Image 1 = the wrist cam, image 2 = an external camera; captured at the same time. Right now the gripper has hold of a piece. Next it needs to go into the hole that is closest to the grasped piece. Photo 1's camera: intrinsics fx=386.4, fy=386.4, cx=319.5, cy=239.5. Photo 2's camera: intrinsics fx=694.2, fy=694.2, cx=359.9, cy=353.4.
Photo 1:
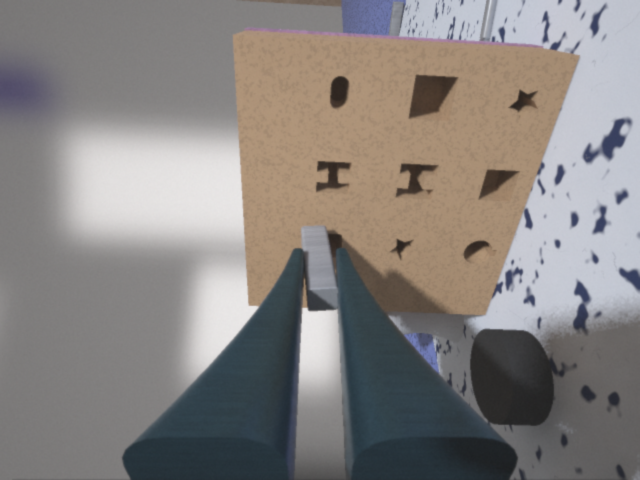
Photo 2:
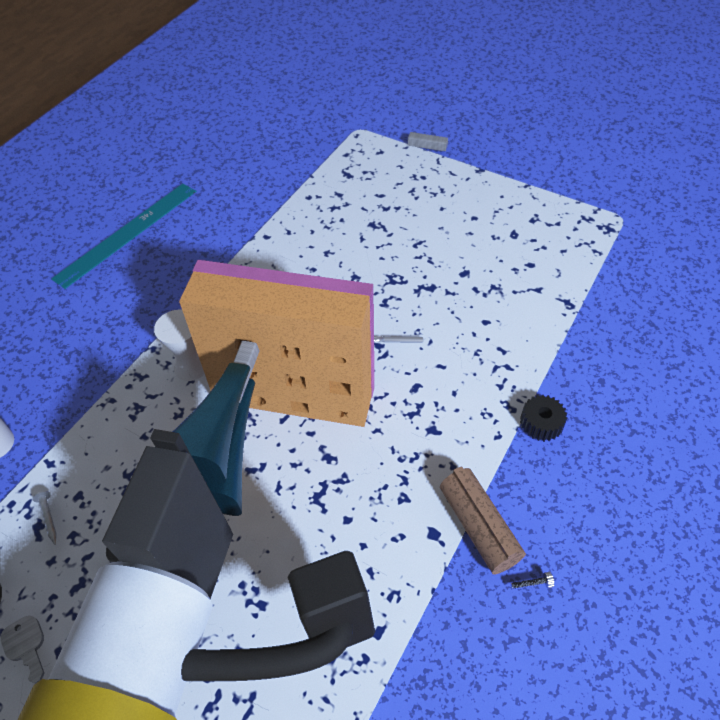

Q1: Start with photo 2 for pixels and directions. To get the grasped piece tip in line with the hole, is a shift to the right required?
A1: no
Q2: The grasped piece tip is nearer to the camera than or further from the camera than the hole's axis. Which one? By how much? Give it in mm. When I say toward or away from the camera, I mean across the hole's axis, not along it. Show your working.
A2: Photo 2: tip at (250, 345), hole at (243, 345)
Photo 1: tip at (313, 236), hole at (328, 245)
Let g be the gap along the axis, d the offset away from photo 2's camera, and s the offset to the right in photo 2
s ≈ 4.2 mm
In photo 2 it looks -1.4 mm out along the axis: 0.83 g + 0.55 d = -1.4
In photo 1 it looks -5.8 mm across the axis (right is positive): 0.9 d + 0.44 s = -5.8
Solving: g = 3.9 mm, d = -8.5 mm
Answer: nearer, 8.5 mm
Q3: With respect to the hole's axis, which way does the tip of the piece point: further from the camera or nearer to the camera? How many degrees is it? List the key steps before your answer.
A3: Tip at (250, 345)
10 mm back along its center line: (245, 358)
If it were straight, that would be at (246, 358)
The difference has a component of 0.9 px further from the camera
At about 0.86 px/mm, that's 0.9 / 0.86 = 1.0 mm
Its tail end leans asin(1.0 / 10) = 6° that way, so its tip points nearer to the camera
Answer: nearer, 6°
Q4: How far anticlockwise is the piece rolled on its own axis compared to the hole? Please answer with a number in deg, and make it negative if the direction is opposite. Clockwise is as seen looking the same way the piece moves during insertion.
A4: 3
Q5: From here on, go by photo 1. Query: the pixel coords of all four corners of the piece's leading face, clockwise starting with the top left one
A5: (300, 225), (326, 224), (326, 245), (301, 246)
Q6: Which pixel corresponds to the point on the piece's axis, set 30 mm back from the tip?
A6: (320, 283)
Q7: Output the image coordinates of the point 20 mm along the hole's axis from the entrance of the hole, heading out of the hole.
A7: (329, 273)
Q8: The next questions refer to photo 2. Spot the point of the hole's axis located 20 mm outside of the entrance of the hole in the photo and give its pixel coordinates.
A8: (234, 370)
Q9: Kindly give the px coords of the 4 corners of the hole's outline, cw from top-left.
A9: (233, 338), (251, 341), (253, 352), (236, 349)
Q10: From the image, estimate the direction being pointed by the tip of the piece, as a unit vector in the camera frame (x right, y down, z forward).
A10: [0.24, -0.83, 0.50]
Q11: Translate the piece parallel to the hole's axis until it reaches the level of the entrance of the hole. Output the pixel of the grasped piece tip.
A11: (252, 340)
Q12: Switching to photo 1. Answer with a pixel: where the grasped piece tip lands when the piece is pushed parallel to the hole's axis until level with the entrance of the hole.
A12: (313, 231)
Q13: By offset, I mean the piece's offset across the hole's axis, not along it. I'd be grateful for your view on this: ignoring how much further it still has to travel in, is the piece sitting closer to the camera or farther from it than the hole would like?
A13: closer
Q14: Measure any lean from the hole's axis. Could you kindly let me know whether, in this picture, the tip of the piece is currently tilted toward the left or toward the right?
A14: The tip is tilted toward the left.
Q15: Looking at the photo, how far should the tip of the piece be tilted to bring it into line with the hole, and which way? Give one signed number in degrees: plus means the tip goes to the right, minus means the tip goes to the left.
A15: 5°
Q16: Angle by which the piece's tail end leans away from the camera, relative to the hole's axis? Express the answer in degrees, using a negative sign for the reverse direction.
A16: 3
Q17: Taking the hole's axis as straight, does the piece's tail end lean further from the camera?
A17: yes
